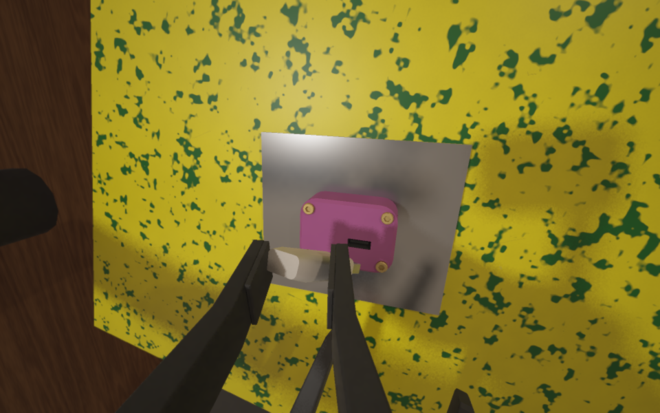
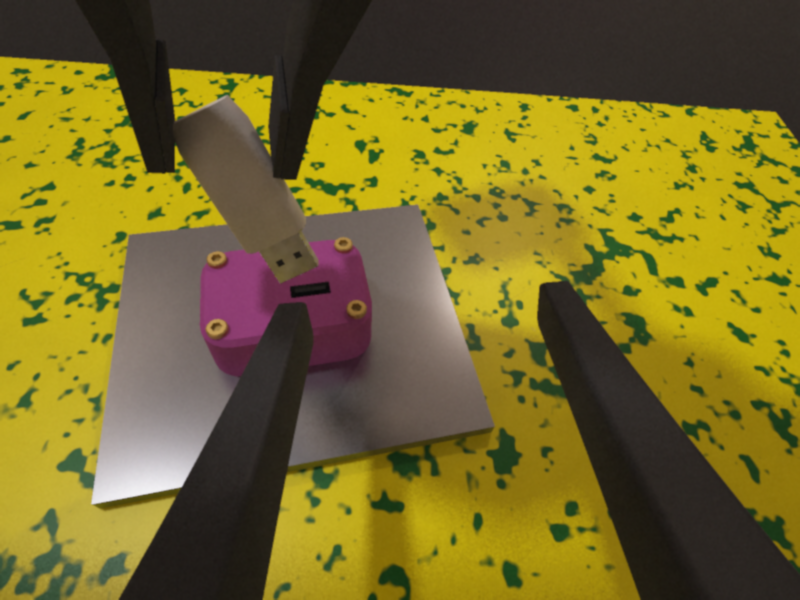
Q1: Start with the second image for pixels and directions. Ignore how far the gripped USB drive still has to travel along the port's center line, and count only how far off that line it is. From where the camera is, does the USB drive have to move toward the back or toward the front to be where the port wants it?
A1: back

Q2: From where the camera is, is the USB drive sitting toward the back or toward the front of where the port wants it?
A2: front

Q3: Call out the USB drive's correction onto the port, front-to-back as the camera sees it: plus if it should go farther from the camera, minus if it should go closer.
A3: +5 mm

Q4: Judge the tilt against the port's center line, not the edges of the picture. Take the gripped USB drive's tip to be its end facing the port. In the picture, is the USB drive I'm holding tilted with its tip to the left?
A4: No

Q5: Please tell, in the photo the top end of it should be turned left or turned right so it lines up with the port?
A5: right

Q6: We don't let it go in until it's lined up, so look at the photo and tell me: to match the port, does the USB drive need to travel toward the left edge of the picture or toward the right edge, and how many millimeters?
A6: Toward the right edge, 2 mm

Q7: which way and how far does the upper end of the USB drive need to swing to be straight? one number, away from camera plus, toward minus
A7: -25°

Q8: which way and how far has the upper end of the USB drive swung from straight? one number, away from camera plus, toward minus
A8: +25°
